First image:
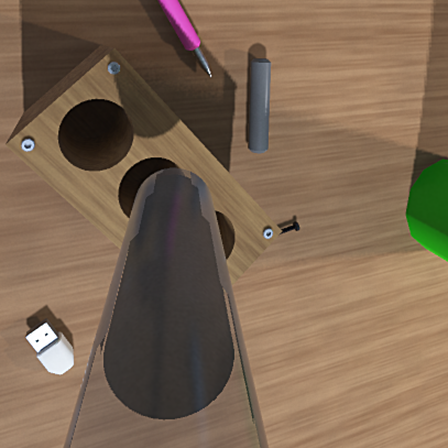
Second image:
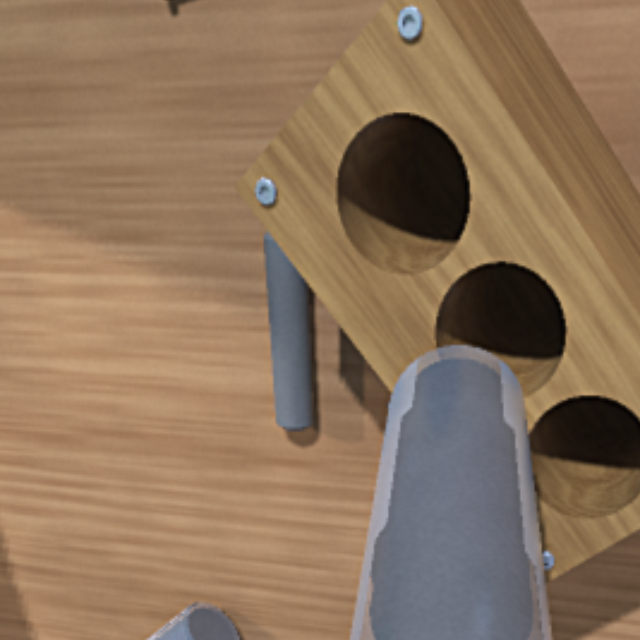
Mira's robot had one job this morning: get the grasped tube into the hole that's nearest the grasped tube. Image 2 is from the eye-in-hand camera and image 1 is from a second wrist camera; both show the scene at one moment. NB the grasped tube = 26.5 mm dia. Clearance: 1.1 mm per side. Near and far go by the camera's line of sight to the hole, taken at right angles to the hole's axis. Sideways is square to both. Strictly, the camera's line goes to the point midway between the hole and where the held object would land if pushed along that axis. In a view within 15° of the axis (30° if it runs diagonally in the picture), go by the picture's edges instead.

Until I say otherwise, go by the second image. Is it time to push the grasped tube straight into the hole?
No. Swing the grasped tube's back end 14 deg left, pivoting on its tip. Shift the grasped tube 0.8 mm right and 6.1 mm up in the image. Then guide it straight in.
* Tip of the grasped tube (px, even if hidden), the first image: (173, 205)
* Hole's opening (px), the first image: (153, 191)
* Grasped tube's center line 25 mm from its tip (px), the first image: (172, 237)
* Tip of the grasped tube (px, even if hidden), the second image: (456, 414)
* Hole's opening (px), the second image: (499, 335)
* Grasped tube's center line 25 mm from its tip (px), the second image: (455, 469)
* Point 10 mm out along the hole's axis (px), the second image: (488, 349)
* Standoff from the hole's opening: 31.3 mm
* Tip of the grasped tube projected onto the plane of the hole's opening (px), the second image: (493, 364)
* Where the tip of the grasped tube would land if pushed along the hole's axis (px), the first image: (155, 176)

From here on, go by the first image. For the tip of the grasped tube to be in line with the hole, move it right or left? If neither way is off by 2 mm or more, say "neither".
Left
